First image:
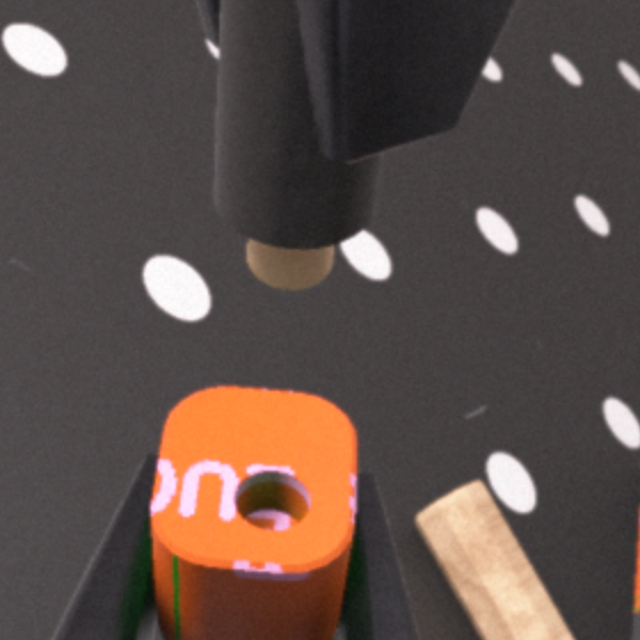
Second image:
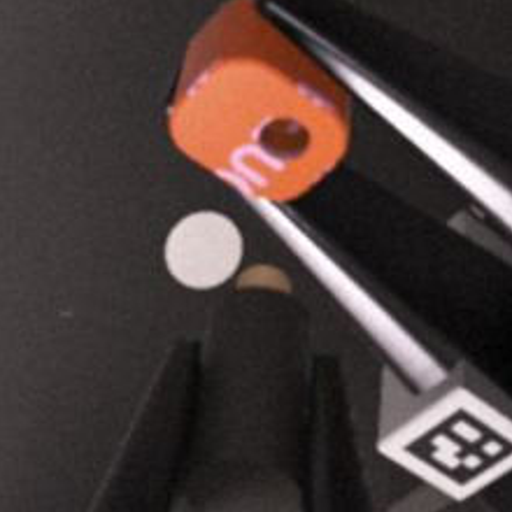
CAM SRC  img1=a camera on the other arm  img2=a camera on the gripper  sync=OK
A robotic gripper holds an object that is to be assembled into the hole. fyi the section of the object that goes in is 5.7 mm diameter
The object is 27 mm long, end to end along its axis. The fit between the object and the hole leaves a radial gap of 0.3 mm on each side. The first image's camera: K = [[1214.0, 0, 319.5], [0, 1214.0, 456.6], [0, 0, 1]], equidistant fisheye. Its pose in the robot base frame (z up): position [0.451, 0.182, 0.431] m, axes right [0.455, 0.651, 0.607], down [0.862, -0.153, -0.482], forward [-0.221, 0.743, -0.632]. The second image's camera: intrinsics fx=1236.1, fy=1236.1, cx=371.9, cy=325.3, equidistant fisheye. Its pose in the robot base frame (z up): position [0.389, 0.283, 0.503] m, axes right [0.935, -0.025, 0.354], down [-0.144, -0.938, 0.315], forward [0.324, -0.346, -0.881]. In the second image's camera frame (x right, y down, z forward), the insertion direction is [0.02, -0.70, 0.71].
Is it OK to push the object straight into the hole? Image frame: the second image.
Yes. It's lined up and straight, so slide it straight in.
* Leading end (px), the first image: (289, 262)
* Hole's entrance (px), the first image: (272, 498)
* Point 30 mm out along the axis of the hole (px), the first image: (295, 212)
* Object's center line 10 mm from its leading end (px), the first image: (300, 142)
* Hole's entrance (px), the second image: (284, 139)
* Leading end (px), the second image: (264, 284)
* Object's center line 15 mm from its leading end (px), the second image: (252, 392)
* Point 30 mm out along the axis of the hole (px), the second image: (262, 315)
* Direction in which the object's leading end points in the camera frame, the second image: [0.01, -0.71, 0.71]
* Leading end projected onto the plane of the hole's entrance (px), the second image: (282, 139)
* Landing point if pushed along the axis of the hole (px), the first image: (271, 497)
